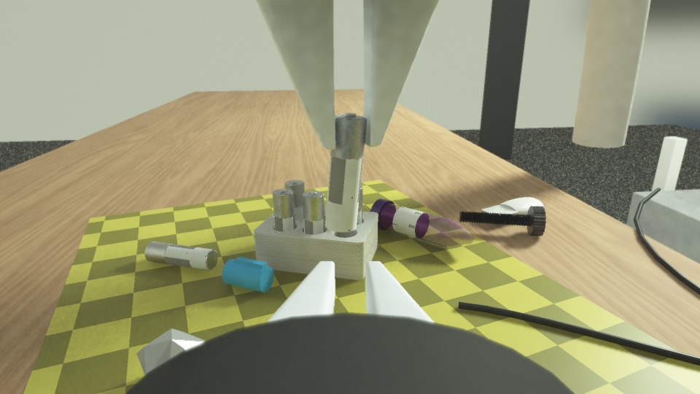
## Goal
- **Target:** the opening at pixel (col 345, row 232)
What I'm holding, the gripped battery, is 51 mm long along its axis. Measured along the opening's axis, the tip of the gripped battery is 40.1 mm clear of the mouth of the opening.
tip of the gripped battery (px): (340, 226)
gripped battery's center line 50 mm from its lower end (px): (350, 116)
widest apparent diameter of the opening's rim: 22 px
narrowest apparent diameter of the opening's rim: 9 px
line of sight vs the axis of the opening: 66 degrees
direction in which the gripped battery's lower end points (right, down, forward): [-0.09, 0.95, 0.31]
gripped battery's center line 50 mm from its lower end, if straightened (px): (339, 116)
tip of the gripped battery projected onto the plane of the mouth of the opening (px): (341, 303)
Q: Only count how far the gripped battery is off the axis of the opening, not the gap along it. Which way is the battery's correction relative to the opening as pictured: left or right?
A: Right
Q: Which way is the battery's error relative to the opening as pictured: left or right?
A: Left
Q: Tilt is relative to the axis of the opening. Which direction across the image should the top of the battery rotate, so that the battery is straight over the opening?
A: Left
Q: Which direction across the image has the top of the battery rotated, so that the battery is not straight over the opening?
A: Right
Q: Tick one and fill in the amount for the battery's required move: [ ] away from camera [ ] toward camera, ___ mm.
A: Away from camera, 85 mm
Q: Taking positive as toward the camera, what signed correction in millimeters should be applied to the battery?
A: -85 mm
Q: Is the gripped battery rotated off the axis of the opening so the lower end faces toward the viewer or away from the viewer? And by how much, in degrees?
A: toward, 1 degree
